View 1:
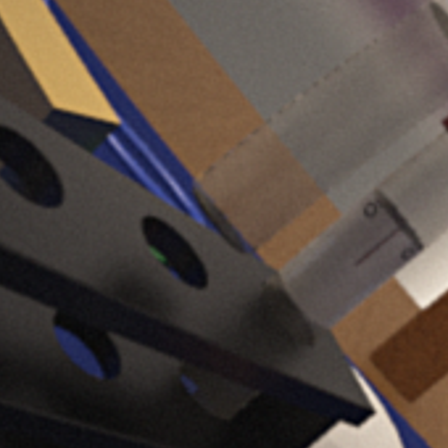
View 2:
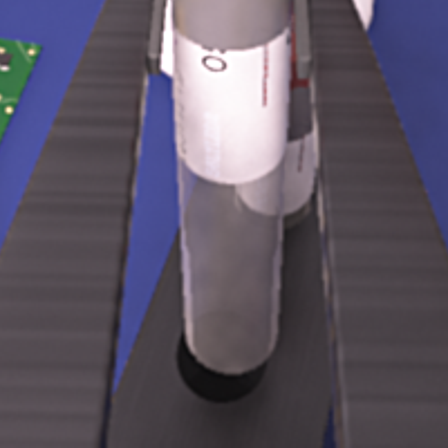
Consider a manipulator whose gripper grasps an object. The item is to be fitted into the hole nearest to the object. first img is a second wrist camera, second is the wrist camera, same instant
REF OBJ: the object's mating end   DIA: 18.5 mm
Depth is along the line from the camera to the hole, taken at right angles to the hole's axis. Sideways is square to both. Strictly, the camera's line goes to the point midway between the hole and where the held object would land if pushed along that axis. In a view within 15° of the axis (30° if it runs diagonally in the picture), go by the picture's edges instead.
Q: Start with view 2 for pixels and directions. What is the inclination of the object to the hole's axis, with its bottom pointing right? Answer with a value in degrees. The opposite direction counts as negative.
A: 1
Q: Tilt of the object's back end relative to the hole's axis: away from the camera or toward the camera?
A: away
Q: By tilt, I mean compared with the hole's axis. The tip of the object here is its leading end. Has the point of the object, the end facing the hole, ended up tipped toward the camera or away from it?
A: Toward the camera
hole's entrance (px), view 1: x=175, y=251
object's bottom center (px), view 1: x=219, y=220
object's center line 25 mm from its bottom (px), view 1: x=319, y=139
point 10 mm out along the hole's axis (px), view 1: x=209, y=218
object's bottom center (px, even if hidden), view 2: x=231, y=331
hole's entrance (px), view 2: x=221, y=354
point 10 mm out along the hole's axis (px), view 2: x=222, y=334
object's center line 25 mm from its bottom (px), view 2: x=231, y=256
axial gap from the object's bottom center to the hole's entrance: 12 mm
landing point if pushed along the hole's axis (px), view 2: x=231, y=355
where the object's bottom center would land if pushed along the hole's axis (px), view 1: x=179, y=259
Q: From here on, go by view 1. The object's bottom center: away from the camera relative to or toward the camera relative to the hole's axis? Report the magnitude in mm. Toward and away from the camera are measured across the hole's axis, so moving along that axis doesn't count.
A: 1 mm toward
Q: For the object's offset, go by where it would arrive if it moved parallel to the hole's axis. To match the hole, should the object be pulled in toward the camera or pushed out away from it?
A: Pushed out
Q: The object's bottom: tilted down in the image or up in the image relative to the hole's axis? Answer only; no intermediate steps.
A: up
